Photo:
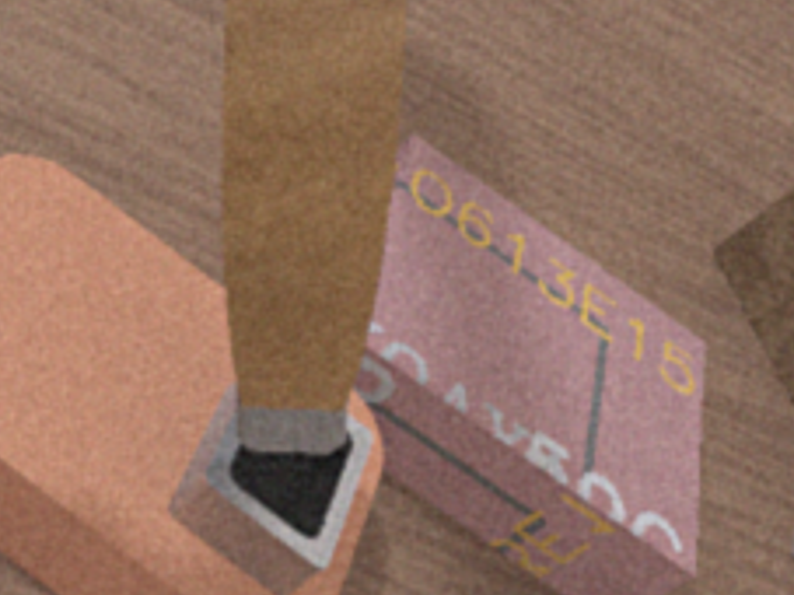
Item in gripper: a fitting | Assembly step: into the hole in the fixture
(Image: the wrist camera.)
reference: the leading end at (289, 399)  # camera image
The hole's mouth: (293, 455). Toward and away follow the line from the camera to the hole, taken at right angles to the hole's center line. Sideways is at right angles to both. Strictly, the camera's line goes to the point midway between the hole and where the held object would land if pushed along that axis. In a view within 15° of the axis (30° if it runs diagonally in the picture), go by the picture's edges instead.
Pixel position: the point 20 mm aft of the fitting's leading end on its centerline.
(295, 262)
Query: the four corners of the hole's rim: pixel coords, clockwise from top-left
(273, 374), (355, 436), (314, 544), (226, 477)
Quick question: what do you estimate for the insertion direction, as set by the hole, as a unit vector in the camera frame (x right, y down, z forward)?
[-0.48, 0.62, 0.62]
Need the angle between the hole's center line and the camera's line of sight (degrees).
45°
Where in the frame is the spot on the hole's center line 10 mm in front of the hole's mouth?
(344, 412)
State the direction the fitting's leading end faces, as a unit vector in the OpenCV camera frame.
[0.02, 0.80, 0.60]
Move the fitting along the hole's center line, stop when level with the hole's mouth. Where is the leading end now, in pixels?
(258, 426)
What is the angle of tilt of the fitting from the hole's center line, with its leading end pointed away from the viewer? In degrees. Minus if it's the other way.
+15
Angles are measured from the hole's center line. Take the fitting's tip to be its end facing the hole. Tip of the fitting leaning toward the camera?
No
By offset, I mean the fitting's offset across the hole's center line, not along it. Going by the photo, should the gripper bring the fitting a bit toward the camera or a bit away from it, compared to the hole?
A bit away from the camera, 1 mm.
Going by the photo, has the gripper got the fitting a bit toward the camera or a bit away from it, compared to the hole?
A bit toward the camera, 1 mm.
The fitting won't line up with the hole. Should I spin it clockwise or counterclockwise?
Spin it 19° clockwise.
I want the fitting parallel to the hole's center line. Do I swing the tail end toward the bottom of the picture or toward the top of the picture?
Down
